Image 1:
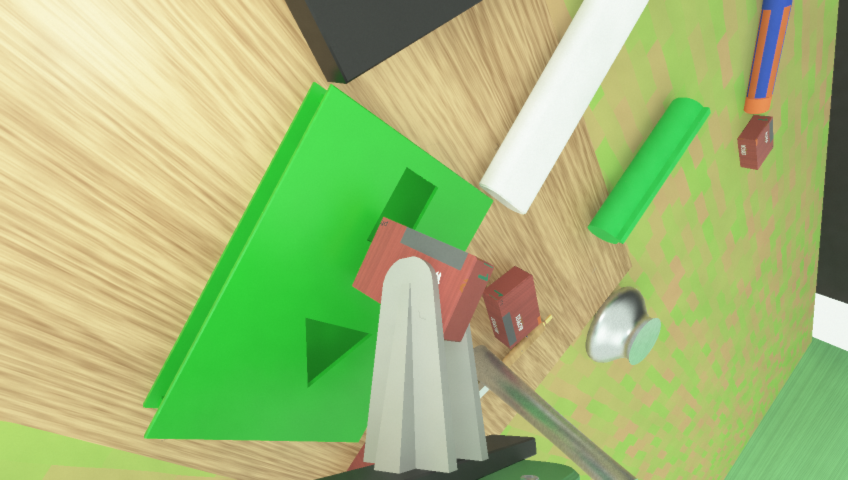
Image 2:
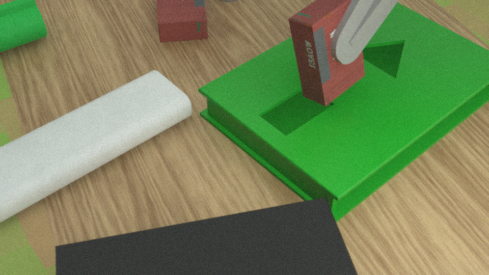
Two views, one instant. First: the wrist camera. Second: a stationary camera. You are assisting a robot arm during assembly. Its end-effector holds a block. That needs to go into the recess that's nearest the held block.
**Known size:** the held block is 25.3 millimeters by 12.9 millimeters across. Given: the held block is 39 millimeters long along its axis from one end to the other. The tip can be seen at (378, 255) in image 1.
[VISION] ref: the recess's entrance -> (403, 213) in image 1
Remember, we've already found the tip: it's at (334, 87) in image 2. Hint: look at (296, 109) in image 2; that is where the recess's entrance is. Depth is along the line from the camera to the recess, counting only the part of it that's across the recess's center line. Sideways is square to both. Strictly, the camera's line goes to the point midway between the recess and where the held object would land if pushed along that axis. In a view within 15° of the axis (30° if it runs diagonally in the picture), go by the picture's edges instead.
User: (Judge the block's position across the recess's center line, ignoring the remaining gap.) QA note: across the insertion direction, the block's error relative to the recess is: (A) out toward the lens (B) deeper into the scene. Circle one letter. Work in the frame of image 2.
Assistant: B
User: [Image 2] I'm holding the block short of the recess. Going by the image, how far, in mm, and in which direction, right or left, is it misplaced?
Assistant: 14.9 mm, right
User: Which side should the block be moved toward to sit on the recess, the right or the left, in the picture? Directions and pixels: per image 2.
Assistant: left
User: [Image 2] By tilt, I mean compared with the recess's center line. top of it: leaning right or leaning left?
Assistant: left
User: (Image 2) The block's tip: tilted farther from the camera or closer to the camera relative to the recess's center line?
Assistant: Closer
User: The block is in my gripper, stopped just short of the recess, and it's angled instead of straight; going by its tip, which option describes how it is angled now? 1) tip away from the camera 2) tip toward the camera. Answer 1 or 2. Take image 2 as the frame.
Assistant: 2
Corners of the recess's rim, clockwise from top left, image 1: (406, 167), (438, 187), (401, 255), (366, 240)
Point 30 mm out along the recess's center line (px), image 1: (453, 241)
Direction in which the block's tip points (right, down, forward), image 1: [-0.73, -0.32, 0.60]
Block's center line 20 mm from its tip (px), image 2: (328, 47)
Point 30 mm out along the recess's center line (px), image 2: (301, 53)
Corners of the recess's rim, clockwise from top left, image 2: (258, 114), (306, 84), (334, 103), (286, 136)
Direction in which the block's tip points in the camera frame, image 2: [0.21, 0.75, 0.63]
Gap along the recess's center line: 6.4 mm
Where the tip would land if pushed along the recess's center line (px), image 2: (332, 98)
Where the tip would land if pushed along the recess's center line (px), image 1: (370, 248)
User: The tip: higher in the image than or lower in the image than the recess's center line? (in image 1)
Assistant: Lower
